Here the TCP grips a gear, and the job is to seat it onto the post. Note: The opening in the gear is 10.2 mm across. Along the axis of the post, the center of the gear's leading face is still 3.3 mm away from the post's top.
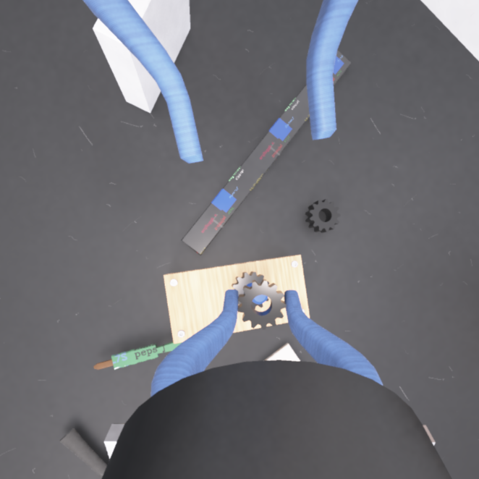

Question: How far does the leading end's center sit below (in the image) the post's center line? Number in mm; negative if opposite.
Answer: 3

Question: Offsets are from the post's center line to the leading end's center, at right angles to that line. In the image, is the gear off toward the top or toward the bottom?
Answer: Bottom

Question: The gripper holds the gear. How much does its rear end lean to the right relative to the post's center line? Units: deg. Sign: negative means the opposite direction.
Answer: -9

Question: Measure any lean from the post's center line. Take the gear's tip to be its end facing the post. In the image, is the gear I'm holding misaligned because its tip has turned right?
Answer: Yes
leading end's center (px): (260, 301)
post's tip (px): (259, 295)
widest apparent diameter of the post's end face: 13 px
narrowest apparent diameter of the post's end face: 13 px
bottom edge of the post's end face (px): (259, 301)
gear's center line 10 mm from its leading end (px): (261, 305)
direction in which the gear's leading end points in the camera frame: [-0.02, -0.02, 1.00]
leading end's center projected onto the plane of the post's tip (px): (259, 301)
